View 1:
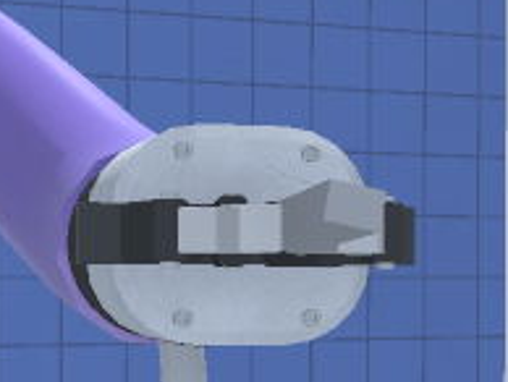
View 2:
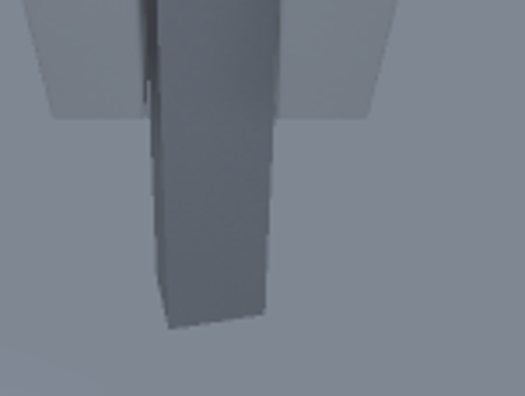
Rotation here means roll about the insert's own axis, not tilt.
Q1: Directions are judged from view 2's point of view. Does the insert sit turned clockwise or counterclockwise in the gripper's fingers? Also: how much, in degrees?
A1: 12° counterclockwise
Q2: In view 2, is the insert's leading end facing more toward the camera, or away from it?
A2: Away
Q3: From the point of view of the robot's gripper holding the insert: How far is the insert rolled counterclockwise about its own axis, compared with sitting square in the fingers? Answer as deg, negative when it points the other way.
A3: 12
